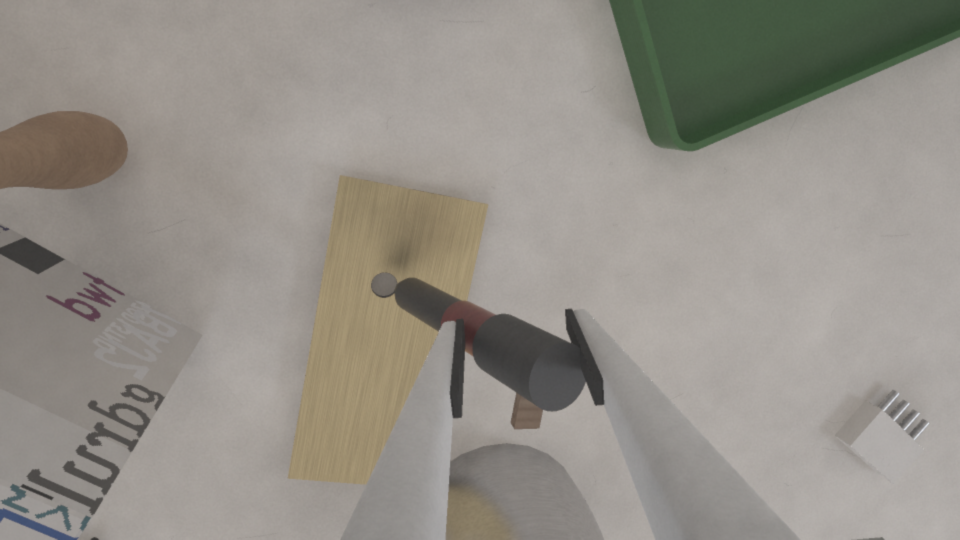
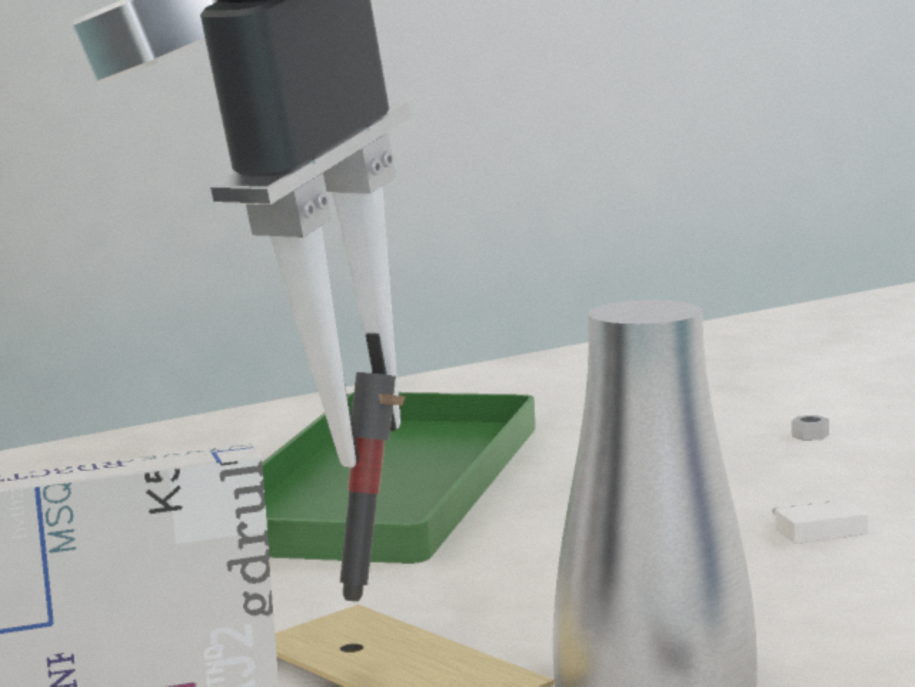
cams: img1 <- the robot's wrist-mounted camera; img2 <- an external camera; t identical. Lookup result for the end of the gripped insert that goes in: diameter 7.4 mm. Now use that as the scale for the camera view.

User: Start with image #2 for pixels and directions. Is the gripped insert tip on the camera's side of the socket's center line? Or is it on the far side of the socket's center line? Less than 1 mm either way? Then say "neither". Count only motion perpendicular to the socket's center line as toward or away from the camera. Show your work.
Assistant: Image #2: tip at (351, 600), socket at (351, 648)
Image #1: tip at (402, 289), socket at (384, 285)
Let g be the gap along the axis, d the offset away from image #2's camera, and s the offset to the right in image #2
s ≈ 1.1 mm
In image #2 it looks 16.5 mm out along the axis: 0.93 g + 0.37 d = 16.5
In image #1 it looks 5.1 mm across the axis (right is positive): 0.87 d + 0.5 s = 5.1
Solving: g = 15.7 mm, d = 5.2 mm
Final answer: far side
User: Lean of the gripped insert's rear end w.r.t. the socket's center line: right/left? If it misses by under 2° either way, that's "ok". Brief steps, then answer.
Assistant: Tip at (351, 600)
50 mm back along its center line: (366, 460)
If it were straight, that would be at (343, 465)
The difference has a component of 24.3 px right
At about 2.84 px/mm, that's 24.3 / 2.84 = 8.6 mm
Its rear end leans asin(8.6 / 50) = 10° that way, so its tip points left
Final answer: right
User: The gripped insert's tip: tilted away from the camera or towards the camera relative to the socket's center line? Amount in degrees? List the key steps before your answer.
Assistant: If it were straight, the gripped insert would be seen about 70° from end-on
It's seen about 84° from end-on
Its rear end leans 84 - 70 = 14° away from the camera, so its tip points towards the camera
Final answer: towards, 14°
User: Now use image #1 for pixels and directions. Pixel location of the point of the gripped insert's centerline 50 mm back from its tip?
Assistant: (482, 334)
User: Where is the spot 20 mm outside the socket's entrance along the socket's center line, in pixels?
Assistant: (388, 302)
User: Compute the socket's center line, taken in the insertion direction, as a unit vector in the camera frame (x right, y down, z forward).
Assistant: [-0.21, -0.24, 0.95]
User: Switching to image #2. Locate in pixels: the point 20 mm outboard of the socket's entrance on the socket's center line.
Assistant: (348, 594)
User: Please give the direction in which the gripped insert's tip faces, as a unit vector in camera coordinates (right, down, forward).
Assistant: [-0.10, 0.99, -0.04]
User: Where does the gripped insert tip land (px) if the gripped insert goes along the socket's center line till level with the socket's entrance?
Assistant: (354, 642)
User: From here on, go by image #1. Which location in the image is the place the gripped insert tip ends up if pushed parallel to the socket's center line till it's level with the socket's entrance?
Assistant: (398, 276)
